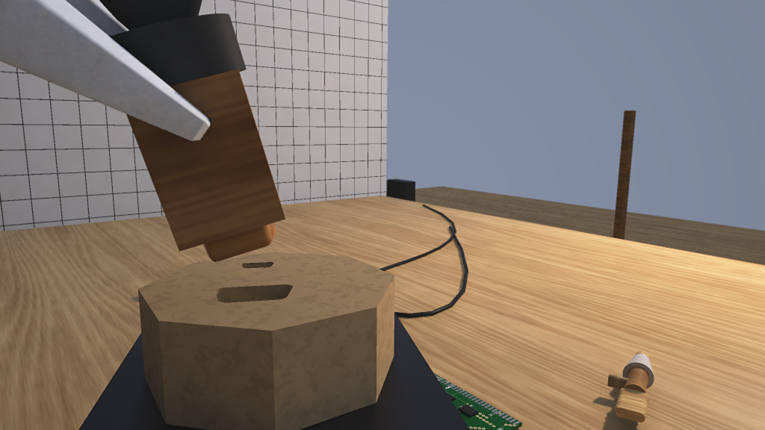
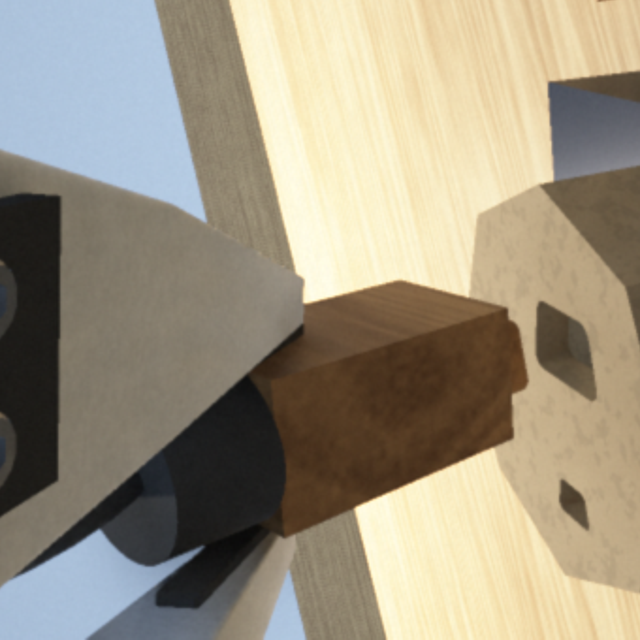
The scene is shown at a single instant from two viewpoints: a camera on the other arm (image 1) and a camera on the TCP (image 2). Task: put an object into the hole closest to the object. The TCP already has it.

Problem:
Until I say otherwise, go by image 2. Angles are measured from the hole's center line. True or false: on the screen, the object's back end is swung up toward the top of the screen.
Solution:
False

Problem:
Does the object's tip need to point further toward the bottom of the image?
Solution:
Yes

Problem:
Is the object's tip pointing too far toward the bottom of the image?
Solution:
No

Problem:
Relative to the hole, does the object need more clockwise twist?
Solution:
Yes.

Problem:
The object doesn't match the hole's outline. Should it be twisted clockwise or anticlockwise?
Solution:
clockwise

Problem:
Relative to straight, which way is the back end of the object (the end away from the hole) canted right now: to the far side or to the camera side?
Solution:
Camera side

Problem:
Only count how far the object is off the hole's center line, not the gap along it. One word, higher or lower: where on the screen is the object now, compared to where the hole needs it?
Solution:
higher

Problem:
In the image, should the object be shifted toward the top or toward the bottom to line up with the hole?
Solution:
Toward the bottom

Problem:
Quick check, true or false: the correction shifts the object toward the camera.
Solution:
False

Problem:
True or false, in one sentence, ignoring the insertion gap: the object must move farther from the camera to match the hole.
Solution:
True, it must move farther from the camera.

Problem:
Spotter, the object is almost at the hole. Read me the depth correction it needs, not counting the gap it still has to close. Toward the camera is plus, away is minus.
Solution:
-3.8 mm
